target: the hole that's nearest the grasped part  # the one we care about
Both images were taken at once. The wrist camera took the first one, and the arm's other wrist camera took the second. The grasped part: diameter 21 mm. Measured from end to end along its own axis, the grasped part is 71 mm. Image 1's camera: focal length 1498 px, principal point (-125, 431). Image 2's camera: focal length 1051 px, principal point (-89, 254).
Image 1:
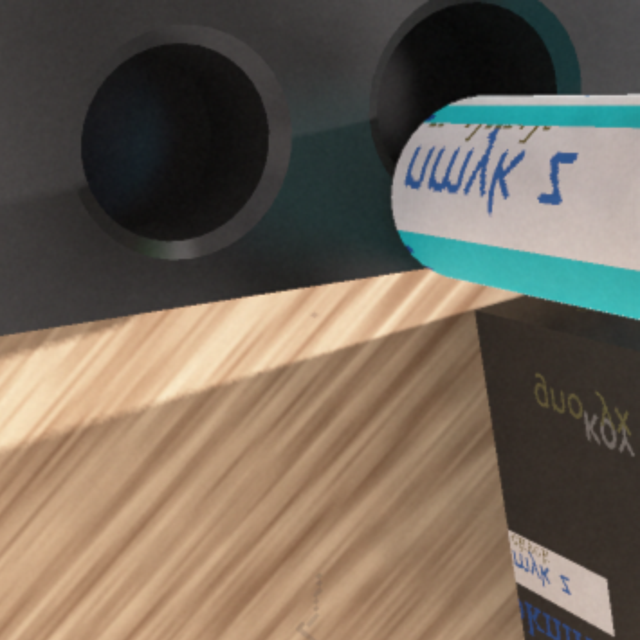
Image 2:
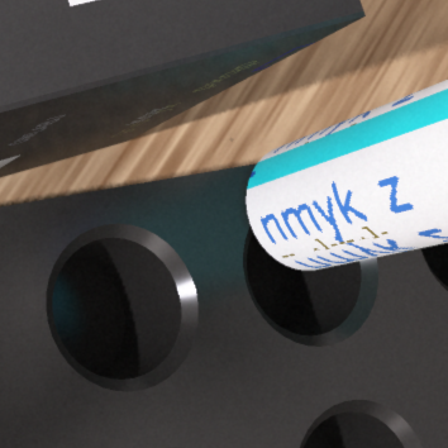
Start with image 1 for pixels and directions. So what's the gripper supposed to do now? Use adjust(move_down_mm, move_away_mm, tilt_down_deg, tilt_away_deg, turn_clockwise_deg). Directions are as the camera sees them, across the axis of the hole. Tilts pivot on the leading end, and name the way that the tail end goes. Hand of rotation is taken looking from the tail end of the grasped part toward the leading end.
adjust(-9.9, -1.3, 0, 0, 0)
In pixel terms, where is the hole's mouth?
(476, 100)
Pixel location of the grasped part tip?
(476, 189)
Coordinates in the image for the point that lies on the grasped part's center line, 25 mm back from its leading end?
(609, 203)
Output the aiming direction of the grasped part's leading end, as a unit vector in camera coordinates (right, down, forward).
[-0.14, -0.21, 0.97]
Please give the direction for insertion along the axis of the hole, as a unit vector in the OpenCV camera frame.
[-0.14, -0.21, 0.97]
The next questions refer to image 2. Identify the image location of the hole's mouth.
(312, 267)
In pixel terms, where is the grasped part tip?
(300, 207)
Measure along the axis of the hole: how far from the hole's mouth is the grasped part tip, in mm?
0.1 mm
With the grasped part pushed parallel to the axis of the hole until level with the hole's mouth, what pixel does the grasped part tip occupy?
(300, 207)
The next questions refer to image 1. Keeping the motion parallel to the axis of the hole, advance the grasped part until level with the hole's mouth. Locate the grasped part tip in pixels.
(475, 189)
